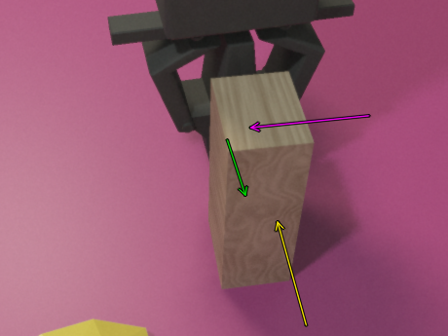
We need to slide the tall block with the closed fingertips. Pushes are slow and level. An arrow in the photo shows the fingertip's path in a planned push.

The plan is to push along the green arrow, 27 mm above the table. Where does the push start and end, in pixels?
From (227, 139) to (245, 195)

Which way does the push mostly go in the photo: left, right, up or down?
down

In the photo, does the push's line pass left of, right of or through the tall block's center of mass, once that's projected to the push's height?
Through it

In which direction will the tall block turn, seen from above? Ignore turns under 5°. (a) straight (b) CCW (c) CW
a
